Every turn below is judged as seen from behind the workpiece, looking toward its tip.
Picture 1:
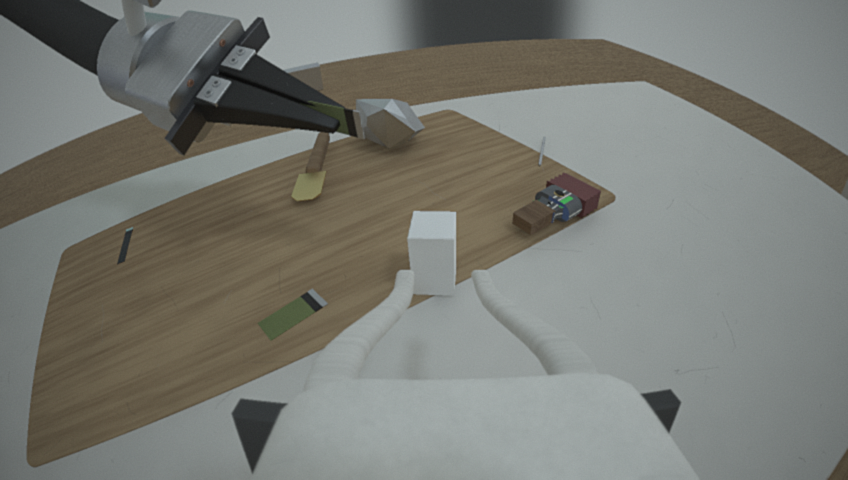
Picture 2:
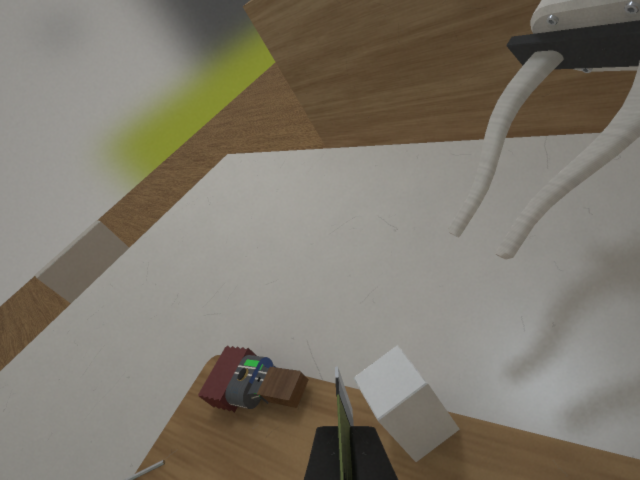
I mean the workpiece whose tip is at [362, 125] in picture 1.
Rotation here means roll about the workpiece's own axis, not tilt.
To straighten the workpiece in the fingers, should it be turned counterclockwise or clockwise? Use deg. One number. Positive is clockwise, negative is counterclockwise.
15
